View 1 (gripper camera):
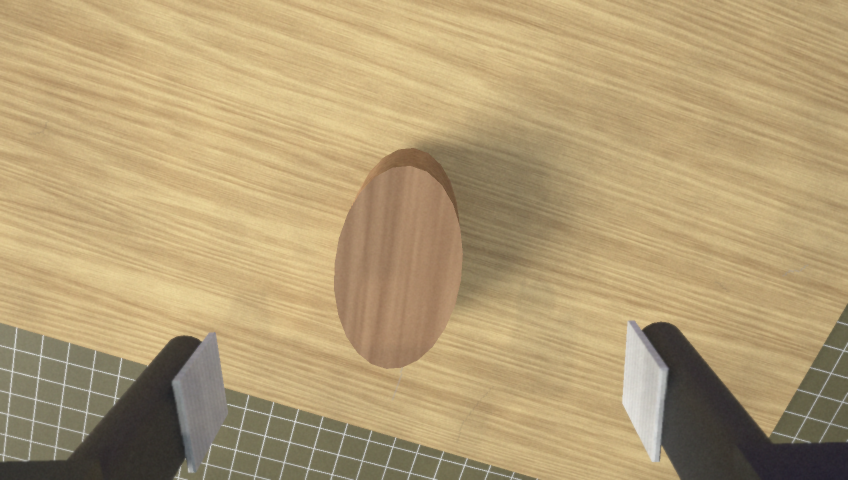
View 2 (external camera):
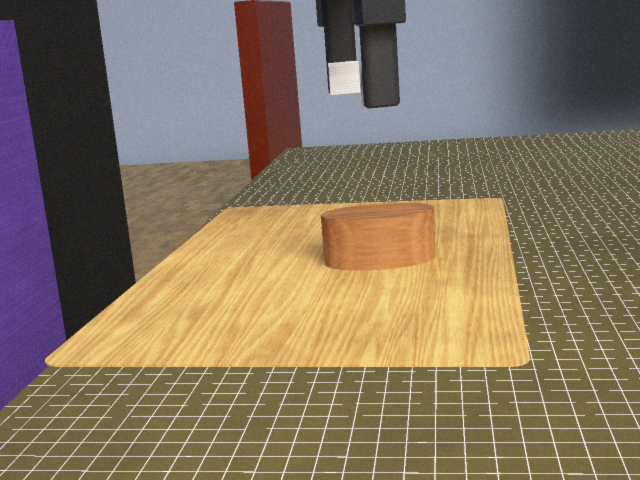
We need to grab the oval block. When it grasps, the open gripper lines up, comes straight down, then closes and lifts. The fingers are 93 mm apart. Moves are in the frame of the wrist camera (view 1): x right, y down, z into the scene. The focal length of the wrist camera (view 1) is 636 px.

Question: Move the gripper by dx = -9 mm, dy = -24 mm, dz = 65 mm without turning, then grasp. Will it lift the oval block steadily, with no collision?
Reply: No.
